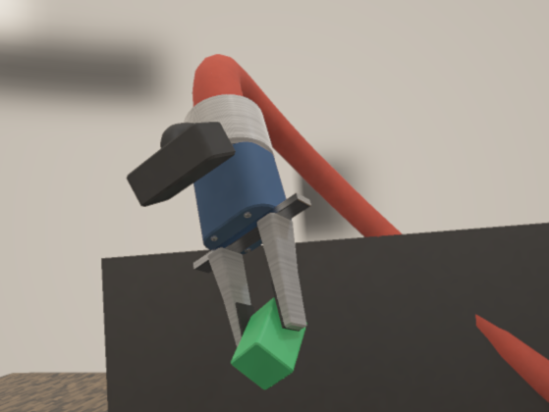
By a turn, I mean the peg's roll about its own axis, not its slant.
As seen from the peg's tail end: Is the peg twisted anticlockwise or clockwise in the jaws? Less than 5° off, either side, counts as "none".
clockwise
